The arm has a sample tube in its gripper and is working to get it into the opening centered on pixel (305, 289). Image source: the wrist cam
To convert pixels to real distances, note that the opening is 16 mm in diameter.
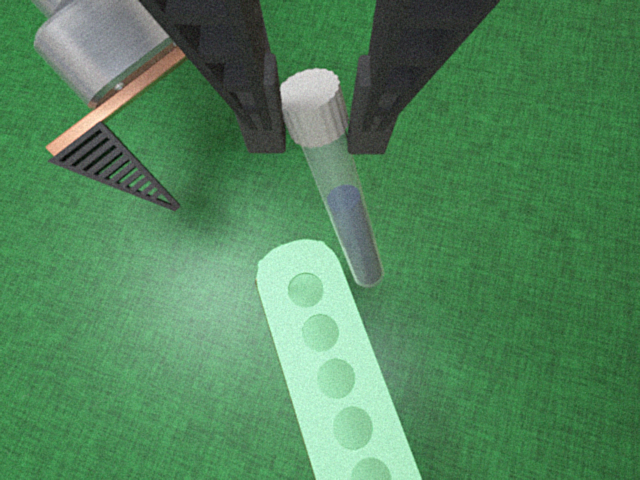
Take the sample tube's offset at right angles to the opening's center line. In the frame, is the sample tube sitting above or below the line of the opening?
Above
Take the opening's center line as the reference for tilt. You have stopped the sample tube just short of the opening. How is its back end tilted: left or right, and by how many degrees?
Left, 15°
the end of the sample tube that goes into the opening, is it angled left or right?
right
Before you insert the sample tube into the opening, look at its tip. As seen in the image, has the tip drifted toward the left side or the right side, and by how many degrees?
The right side, 15 degrees
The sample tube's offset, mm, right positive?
27 mm
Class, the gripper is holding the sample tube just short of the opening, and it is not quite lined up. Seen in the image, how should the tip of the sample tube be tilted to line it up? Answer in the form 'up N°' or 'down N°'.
up 14°
